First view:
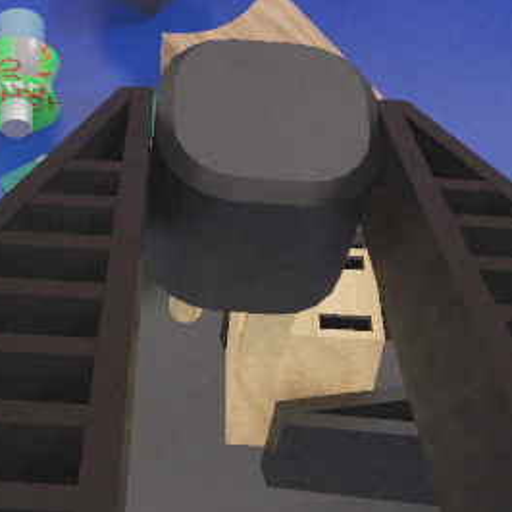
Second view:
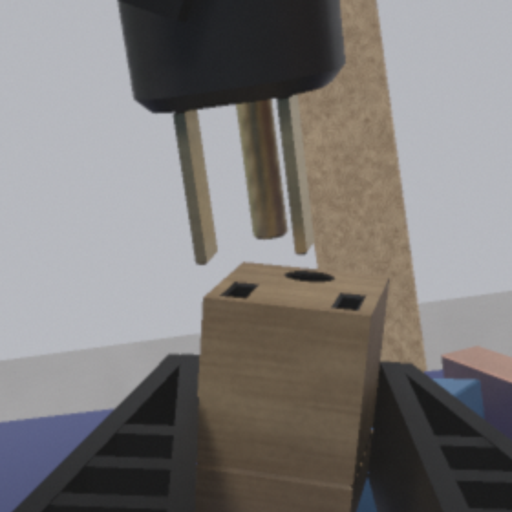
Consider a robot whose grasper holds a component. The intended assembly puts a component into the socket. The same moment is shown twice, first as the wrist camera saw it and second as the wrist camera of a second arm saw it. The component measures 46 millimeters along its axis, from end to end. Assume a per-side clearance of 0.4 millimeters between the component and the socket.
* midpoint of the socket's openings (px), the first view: (308, 289)
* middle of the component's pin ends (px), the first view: (224, 312)
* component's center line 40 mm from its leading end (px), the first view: (263, 141)
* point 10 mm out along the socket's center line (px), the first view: (316, 242)
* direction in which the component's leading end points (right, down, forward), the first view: [-0.06, 0.60, 0.79]
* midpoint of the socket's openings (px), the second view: (301, 286)
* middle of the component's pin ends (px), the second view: (263, 246)
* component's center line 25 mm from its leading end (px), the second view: (236, 46)
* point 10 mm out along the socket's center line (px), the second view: (308, 201)
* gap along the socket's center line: 1.8 mm
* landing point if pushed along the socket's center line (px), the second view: (262, 259)
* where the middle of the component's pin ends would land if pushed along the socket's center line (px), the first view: (223, 321)
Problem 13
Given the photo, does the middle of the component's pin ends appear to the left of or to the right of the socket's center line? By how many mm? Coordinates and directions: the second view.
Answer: left, 5.1 mm
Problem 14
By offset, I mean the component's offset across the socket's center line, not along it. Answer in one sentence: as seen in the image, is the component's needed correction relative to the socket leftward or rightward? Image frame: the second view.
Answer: Its needed correction is rightward.
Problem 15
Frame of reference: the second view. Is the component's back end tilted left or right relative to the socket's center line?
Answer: left
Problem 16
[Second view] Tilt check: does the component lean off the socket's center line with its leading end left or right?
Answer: right
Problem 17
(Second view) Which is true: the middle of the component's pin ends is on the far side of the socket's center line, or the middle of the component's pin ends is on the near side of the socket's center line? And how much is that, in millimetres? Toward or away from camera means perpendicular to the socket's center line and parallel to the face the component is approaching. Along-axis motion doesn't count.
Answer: far side, 14.1 mm
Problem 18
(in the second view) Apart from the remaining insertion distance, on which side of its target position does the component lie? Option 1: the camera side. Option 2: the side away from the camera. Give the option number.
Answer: 2
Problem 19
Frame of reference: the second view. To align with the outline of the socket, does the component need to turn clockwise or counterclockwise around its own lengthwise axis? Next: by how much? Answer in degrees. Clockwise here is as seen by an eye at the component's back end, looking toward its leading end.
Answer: clockwise, 0.8 degrees
